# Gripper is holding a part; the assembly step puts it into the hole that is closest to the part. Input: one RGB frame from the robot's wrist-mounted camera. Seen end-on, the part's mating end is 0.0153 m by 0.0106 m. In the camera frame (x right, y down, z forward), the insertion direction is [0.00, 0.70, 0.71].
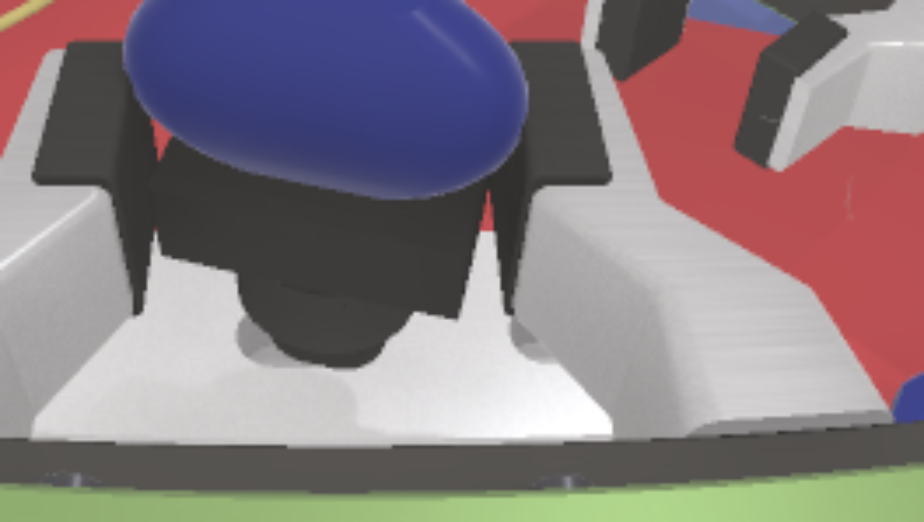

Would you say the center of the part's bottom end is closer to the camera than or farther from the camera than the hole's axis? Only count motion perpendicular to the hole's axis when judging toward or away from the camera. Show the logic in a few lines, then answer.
Bottom at (328, 332), hole at (292, 333)
Gap along the axis ≈ 10.8 mm
Pushed straight in, it lands at (328, 379)
Its miss has a component of 46.3 px closer to the camera
Scale that way ≈ 5.97 px/mm
Offset = 46.3 / 5.97 = 7.8 mm
So: Closer

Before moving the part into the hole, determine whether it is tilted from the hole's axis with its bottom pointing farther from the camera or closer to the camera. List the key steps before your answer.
Bottom at (328, 332)
50 mm back along its center line: (320, 46)
If it were straight, that would be at (324, 21)
The difference has a component of 24.6 px closer to the camera
At about 6.66 px/mm, that's 24.6 / 6.66 = 3.7 mm
Its upper end leans asin(3.7 / 50) = 4° that way, so its bottom points farther from the camera
So: Farther

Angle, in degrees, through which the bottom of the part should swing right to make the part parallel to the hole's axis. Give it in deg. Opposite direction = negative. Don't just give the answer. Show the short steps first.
Bottom at (328, 332)
50 mm back along its center line: (320, 46)
If it were straight, that would be at (324, 21)
The difference has a component of 5.6 px left
At about 10.62 px/mm, that's 5.6 / 10.62 = 0.5 mm
Its upper end leans asin(0.5 / 50) = 1° that way, so its bottom points right
So: -1

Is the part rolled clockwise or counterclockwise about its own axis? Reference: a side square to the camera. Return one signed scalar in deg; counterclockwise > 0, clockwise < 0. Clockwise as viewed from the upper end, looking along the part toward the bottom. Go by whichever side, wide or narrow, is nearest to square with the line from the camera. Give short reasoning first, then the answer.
Across its bottom, its midline runs from (274, 320) to (382, 344)
Square to the camera, that would run from (272, 333) to (384, 330)
So it's rolled about 17° clockwise
So: -17

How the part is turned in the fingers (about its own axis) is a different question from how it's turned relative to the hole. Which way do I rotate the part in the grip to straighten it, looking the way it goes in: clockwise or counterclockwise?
counterclockwise

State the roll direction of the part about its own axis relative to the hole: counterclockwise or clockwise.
Clockwise
